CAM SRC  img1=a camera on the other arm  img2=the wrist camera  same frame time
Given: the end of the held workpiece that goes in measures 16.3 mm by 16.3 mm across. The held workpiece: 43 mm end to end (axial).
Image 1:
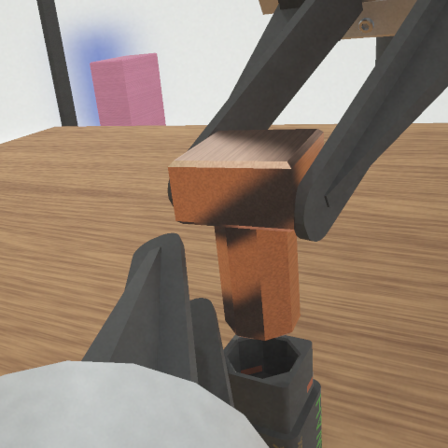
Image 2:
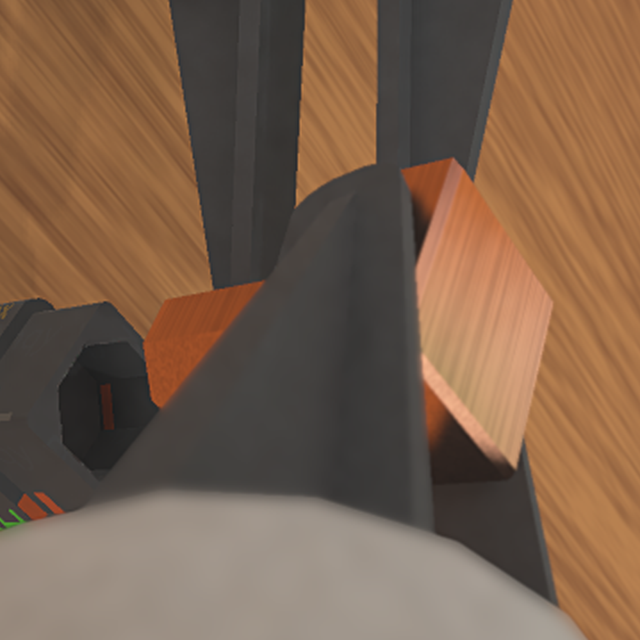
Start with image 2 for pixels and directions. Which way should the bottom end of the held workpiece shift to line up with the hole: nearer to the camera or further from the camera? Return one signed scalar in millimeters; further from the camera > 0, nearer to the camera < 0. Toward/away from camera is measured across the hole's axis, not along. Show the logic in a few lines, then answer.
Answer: Image 2: tip at (188, 362), hole at (115, 407)
Image 1: tip at (262, 321), hole at (262, 354)
Let g be the gap along the axis, d the offset away from image 2's camera, and s the offset downward in image 2
s ≈ -4.6 mm
In image 2 it looks 9.2 mm out along the axis: 0.66 g + 0.75 d + 0.02 s = 9.2
In image 1 it looks 7.6 mm out along the axis: 0.81 g - 0.19 d + 0.55 s = 7.6
Solving: g = 12.8 mm, d = 1.1 mm
So: -1.1
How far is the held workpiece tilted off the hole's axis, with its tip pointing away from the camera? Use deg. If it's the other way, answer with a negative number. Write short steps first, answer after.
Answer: If it were straight, the held workpiece would be seen about 45° from end-on
It's seen about 47° from end-on
Its back end leans 47 - 45 = 2° further from the camera, so its tip points nearer to the camera
So: -2
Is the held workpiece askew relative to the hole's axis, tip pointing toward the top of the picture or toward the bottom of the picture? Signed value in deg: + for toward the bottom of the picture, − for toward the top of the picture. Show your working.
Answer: Tip at (188, 362)
30 mm back along its center line: (386, 333)
If it were straight, that would be at (383, 339)
The difference has a component of 6.6 px toward the top of the picture
At about 9.06 px/mm, that's 6.6 / 9.06 = 0.7 mm
Its back end leans asin(0.7 / 30) = 1° that way, so its tip points toward the bottom of the picture
So: 1
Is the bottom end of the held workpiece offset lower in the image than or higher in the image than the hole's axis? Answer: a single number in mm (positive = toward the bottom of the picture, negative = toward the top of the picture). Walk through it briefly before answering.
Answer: Tip at (188, 362), hole at (115, 407)
Gap along the axis ≈ 12.8 mm
Pushed straight in, it lands at (118, 370)
Its miss has a component of 36.0 px toward the top of the picture
Scale that way ≈ 7.75 px/mm
Offset = 36.0 / 7.75 = 4.6 mm
So: -4.6
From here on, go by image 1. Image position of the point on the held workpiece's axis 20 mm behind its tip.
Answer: (256, 245)
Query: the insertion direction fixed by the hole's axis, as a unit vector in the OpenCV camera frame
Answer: [0.12, 0.92, 0.37]
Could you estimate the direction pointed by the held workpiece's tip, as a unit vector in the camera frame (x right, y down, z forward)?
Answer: [0.14, 0.91, 0.40]
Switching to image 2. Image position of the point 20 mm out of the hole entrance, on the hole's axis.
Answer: (229, 396)
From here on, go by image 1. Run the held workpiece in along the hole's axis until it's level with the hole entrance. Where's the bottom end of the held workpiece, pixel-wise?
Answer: (265, 365)
